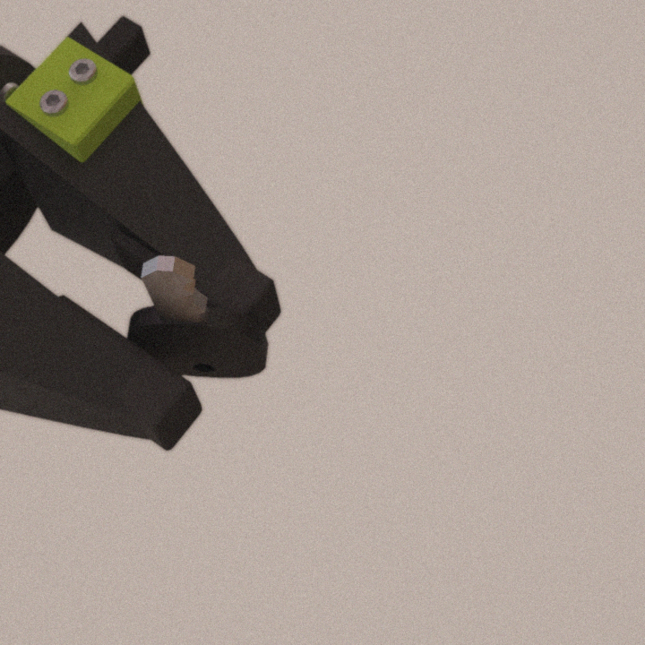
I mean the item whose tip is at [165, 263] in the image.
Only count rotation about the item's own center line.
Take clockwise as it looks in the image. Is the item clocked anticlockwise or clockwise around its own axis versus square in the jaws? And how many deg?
31.0 degrees anticlockwise
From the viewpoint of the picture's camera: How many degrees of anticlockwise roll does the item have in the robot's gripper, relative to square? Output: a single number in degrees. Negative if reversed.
31.0
